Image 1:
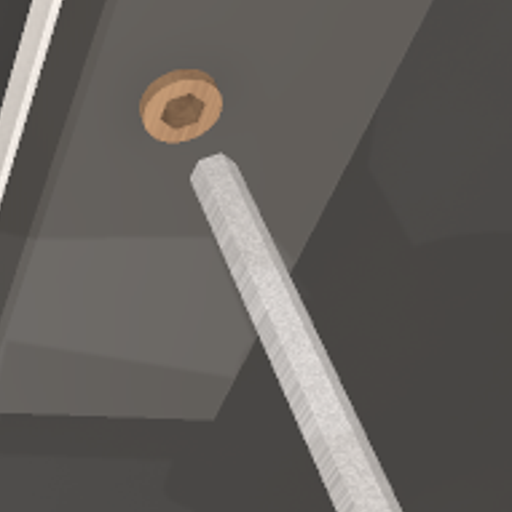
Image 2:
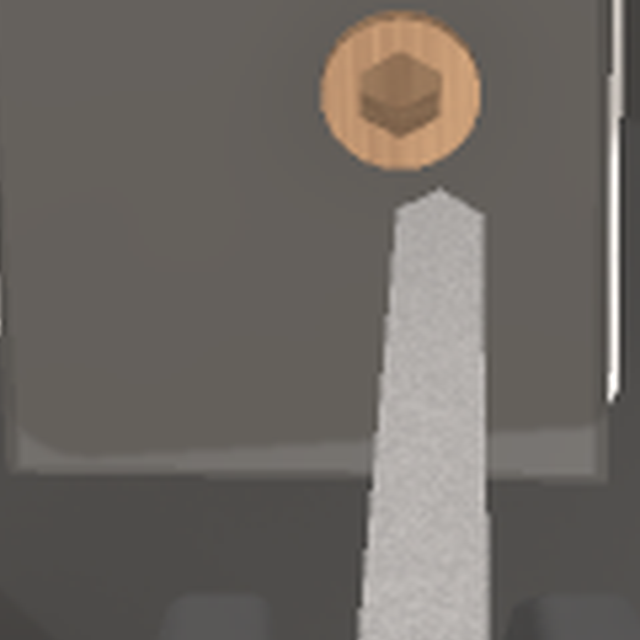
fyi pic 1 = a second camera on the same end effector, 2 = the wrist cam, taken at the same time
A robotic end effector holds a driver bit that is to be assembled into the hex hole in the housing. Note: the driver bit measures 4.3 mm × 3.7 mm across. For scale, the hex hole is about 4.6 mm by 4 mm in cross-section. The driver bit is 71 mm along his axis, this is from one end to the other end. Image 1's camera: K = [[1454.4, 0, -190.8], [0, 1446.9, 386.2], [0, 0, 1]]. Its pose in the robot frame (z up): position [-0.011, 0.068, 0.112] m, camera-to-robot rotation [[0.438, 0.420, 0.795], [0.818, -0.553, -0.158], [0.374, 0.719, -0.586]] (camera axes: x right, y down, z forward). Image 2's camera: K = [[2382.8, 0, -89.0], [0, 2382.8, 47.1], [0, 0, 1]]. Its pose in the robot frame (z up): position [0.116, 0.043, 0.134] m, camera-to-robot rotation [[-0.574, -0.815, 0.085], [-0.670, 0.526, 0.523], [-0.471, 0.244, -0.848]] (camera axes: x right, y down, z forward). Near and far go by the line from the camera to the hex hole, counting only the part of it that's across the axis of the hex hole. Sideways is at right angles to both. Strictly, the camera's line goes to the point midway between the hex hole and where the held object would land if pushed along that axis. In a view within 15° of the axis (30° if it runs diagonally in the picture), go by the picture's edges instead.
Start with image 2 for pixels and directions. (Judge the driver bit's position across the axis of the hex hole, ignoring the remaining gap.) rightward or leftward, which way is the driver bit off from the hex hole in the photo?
rightward
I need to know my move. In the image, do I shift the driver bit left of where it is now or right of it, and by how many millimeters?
Left of it, 1.2 mm
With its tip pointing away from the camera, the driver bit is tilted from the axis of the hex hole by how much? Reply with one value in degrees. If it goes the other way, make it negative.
0
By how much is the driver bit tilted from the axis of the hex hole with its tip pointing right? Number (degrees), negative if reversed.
3
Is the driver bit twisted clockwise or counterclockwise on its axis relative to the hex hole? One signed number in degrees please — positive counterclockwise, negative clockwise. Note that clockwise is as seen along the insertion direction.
-3
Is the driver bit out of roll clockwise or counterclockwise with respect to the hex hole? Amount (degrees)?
3° clockwise
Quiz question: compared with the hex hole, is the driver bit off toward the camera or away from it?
Away from it
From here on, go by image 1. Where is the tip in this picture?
(211, 169)
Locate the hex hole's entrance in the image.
(182, 111)
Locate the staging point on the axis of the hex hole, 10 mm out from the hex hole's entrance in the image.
(207, 176)
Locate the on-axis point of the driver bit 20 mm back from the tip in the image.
(282, 323)
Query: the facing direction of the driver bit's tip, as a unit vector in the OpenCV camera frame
[-0.12, -0.75, 0.65]
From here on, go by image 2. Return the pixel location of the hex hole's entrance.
(400, 94)
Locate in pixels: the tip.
(438, 232)
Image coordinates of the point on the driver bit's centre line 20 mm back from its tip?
(432, 402)
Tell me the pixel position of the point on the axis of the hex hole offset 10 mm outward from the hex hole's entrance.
(404, 152)
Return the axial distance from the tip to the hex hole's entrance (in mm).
12.7
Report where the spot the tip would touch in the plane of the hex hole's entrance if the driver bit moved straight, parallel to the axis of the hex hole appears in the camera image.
(429, 151)
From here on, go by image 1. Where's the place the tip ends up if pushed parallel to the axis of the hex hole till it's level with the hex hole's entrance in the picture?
(178, 86)
